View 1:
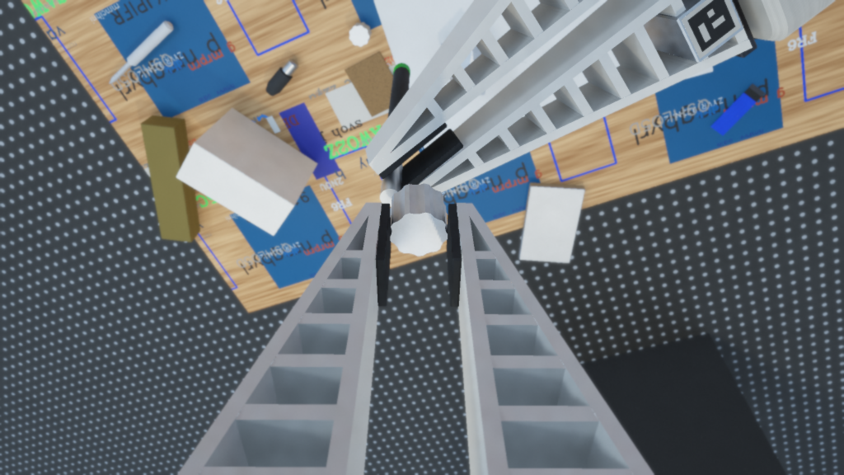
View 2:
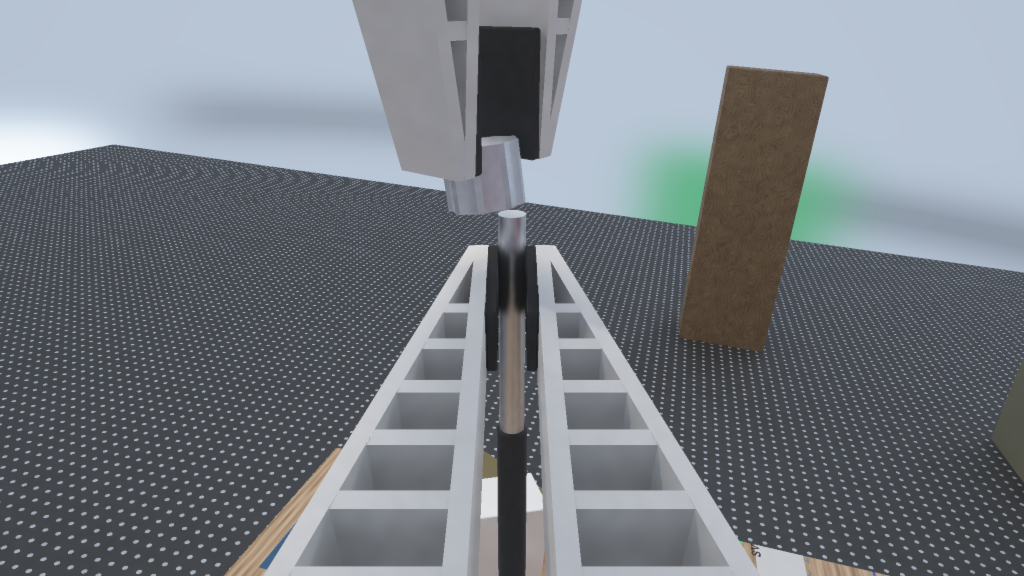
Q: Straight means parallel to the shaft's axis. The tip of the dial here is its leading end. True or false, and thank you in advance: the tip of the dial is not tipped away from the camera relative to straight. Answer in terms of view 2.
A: True
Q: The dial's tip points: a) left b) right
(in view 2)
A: b
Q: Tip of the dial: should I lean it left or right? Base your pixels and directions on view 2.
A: Left.
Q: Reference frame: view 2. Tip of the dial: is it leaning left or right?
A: Right.
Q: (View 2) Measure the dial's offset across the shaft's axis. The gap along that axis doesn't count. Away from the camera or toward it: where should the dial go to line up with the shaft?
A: Away from it
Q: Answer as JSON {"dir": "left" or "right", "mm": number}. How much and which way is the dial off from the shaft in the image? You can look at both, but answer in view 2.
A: {"dir": "left", "mm": 5.7}
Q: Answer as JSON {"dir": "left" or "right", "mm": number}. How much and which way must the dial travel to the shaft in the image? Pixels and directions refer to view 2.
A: {"dir": "right", "mm": 5.7}
